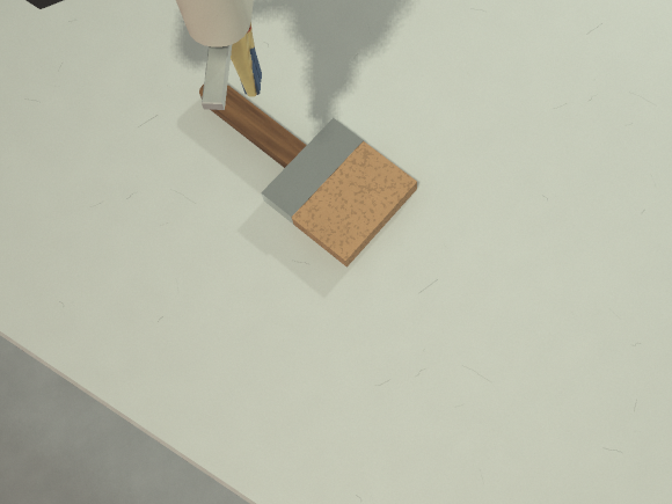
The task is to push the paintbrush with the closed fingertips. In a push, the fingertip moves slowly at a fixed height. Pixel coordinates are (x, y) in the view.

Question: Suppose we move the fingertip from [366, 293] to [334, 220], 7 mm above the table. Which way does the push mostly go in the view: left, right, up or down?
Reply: up

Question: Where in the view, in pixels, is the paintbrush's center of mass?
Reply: [312, 169]

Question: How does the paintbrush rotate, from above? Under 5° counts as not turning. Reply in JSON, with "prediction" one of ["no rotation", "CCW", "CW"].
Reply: {"prediction": "no rotation"}
